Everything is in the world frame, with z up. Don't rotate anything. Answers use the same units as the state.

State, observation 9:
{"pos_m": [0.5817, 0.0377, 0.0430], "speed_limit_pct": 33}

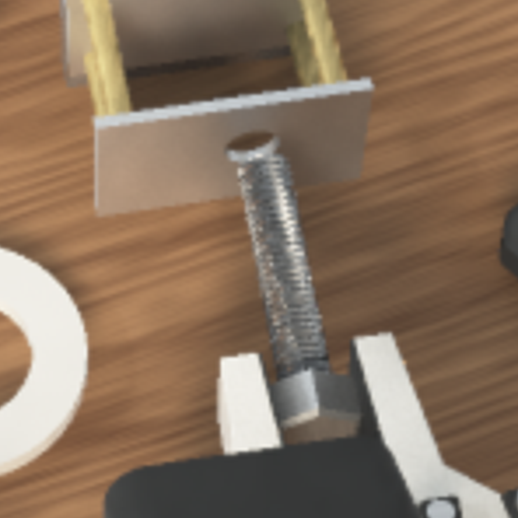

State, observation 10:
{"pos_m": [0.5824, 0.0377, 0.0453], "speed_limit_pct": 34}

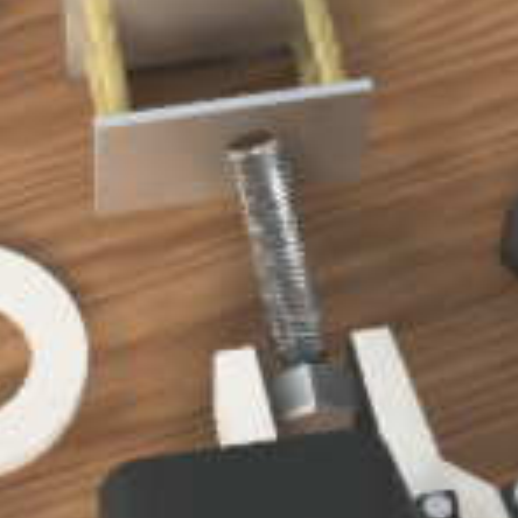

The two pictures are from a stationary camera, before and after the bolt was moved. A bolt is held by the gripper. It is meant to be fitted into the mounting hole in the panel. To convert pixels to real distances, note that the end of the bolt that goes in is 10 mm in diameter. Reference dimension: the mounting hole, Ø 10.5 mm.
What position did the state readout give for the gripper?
[0.5824, 0.0377, 0.0453]
